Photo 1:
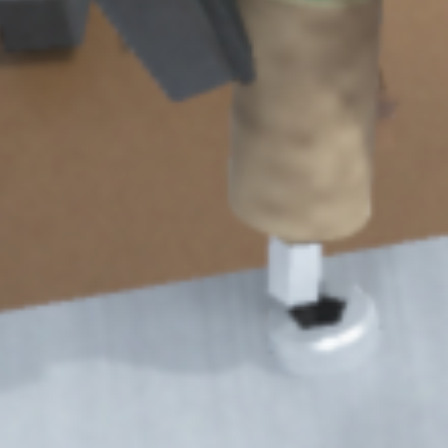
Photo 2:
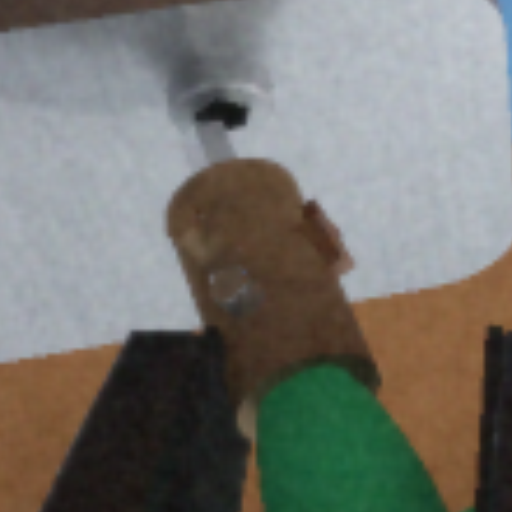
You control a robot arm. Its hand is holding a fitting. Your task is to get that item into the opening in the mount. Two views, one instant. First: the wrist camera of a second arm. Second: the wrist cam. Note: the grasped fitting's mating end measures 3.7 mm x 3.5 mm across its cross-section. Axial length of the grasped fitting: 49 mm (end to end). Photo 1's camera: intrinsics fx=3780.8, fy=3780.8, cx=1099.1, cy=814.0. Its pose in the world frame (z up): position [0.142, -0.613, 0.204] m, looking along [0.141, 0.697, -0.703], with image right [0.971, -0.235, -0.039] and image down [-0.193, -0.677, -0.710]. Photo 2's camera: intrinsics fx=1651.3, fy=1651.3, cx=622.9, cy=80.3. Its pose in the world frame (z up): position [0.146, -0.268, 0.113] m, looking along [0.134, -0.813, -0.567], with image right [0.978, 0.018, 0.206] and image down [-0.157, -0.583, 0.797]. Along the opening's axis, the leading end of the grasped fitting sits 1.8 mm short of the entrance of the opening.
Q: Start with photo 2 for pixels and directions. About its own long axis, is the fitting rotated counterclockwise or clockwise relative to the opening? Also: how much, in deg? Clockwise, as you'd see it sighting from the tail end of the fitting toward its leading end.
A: Can't tell exactly from this view: probably between 6.0° clockwise and 26.0° counterclockwise. I'd look again from closer, or from another side.
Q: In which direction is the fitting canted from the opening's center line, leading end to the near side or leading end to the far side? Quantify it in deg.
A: far side, 6.6°
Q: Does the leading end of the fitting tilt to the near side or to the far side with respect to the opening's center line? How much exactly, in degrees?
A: far side, 6.6°
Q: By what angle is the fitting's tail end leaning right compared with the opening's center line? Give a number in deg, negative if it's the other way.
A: 12.7
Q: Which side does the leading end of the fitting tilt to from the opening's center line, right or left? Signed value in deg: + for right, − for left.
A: -12.7
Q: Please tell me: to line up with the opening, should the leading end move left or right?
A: right
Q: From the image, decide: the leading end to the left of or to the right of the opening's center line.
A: left
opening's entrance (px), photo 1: x=318, y=311
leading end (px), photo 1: x=294, y=293
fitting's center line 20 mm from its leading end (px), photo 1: x=306, y=48
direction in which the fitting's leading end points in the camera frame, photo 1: [-0.17, 0.79, 0.59]
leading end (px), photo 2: x=205, y=135
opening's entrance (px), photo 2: x=222, y=116
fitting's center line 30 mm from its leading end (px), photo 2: x=330, y=449
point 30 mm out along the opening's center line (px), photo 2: x=252, y=469
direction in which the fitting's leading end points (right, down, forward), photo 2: [-0.43, -0.69, 0.59]
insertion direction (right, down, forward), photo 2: [-0.21, -0.80, 0.57]
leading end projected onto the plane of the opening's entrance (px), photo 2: x=203, y=117
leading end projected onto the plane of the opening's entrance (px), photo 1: x=299, y=312
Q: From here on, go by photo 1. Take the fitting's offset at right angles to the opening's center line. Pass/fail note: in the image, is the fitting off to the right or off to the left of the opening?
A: Off to the left
